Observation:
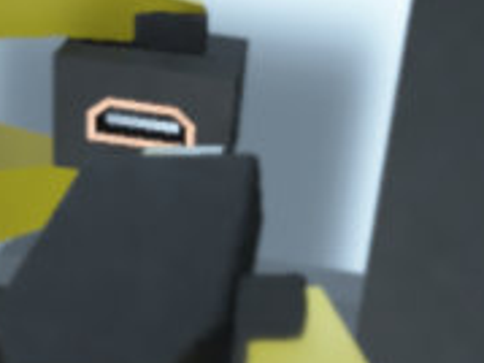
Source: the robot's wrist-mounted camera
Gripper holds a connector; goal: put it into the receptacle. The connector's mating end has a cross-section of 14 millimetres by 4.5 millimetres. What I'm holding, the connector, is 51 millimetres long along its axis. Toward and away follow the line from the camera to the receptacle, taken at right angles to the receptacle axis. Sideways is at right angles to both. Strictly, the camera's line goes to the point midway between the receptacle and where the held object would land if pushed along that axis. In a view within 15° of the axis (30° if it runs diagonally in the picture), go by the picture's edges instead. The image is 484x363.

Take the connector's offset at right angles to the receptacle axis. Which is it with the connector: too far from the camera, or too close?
Too close to the camera, 10 mm.
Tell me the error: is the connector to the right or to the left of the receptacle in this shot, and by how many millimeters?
To the right, 8 millimeters
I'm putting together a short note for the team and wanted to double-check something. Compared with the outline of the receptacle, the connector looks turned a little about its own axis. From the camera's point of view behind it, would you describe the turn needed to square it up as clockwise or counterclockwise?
Clockwise
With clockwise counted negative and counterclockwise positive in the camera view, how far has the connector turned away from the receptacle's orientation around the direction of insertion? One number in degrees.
+9.8°
